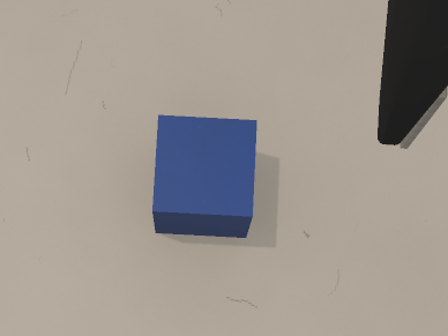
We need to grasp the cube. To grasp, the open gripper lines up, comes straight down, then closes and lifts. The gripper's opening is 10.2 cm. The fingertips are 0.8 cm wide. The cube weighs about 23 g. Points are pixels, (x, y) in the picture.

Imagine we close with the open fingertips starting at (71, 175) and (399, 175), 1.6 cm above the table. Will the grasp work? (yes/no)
yes
